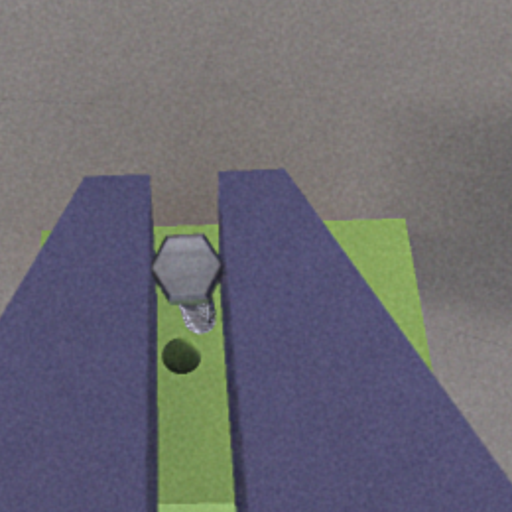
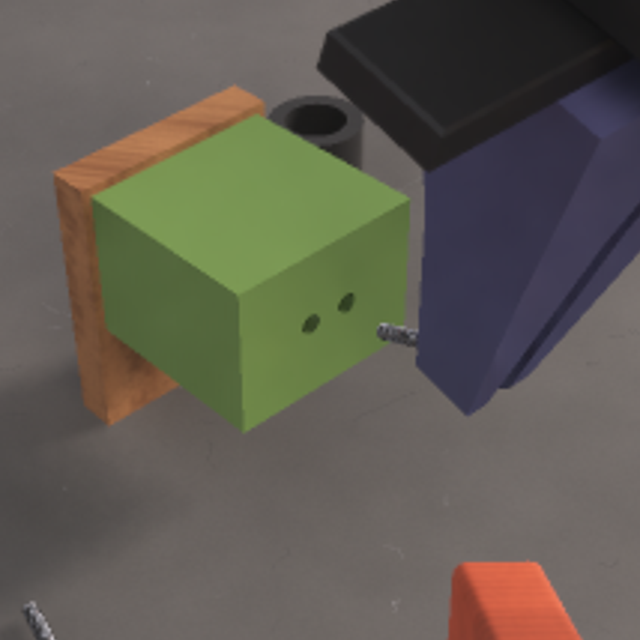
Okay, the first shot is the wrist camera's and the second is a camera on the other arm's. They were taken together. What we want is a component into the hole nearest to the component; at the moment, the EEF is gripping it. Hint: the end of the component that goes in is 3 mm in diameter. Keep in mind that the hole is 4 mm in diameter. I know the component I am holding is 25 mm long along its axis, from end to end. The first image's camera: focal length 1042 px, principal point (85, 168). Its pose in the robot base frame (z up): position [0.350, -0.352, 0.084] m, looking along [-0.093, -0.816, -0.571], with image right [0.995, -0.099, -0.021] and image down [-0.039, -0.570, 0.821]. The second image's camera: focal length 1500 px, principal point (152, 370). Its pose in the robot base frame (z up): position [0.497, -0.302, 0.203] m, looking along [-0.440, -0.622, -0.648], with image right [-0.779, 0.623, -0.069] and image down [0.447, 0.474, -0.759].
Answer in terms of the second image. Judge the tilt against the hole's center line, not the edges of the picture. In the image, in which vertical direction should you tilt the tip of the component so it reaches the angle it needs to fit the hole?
Up

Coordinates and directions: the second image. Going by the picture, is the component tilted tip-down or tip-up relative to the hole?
tip-down

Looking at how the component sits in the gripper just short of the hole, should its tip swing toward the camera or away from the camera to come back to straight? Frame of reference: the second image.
Its tip should swing 12° toward the camera.

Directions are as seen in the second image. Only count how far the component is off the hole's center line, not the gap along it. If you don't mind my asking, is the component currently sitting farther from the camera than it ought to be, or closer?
closer

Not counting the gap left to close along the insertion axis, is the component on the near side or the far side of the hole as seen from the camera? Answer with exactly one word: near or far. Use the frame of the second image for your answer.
near

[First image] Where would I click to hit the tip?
(200, 318)

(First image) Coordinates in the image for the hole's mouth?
(181, 355)

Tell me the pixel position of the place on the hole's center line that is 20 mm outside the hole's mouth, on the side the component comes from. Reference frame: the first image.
(175, 257)

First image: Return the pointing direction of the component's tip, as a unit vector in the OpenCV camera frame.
[0.14, 0.28, 0.95]

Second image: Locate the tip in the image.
(382, 331)

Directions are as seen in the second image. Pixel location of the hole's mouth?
(346, 303)

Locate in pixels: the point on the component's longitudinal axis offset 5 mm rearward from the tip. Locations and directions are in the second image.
(403, 336)

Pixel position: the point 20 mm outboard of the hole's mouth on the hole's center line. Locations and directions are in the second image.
(430, 357)

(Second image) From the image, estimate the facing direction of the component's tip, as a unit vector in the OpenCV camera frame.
[-0.60, -0.19, 0.77]

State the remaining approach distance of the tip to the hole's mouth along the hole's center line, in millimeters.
10.6 mm

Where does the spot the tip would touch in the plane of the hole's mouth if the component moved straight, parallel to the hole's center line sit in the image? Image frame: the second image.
(338, 303)

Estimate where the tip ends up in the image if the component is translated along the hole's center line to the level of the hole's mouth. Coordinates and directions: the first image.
(201, 365)

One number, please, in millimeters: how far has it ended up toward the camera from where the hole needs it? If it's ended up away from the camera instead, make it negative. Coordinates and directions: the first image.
+1.1 mm

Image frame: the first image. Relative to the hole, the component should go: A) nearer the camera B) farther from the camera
B
